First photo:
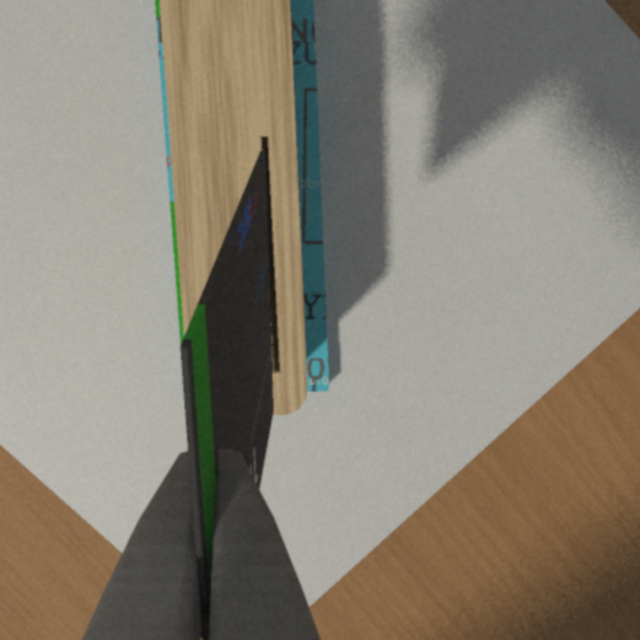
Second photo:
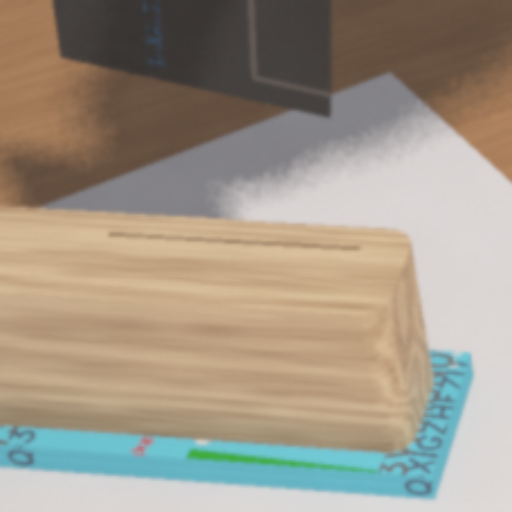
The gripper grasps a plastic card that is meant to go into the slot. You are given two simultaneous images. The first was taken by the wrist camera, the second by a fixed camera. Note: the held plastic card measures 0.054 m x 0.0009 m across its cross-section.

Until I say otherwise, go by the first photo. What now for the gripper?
Tilt the plastic card's back end 4° right and 11° up in the image, pivoting on its tip. Then guide it straight in.
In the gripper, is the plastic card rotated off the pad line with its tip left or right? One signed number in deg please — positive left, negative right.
-4
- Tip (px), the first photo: (267, 287)
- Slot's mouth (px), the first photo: (270, 257)
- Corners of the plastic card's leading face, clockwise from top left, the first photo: (260, 157), (265, 157), (273, 404), (269, 404)
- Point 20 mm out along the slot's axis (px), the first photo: (268, 272)
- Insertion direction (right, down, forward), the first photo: [0.00, -0.23, 0.97]
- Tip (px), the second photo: (195, 87)
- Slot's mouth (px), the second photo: (232, 240)
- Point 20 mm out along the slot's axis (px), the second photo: (212, 159)
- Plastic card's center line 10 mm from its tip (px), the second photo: (192, 45)
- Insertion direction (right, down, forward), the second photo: [0.04, 0.69, 0.72]
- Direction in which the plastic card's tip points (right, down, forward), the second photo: [-0.13, 0.61, 0.78]
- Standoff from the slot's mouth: 36.6 mm
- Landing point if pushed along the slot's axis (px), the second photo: (233, 239)
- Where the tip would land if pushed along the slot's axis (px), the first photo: (272, 257)
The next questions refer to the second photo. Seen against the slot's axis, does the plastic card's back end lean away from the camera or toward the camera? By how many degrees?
Toward, 8°
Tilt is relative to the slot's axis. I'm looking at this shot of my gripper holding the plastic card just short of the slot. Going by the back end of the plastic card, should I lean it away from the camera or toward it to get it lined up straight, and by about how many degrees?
Away from the camera, 8°
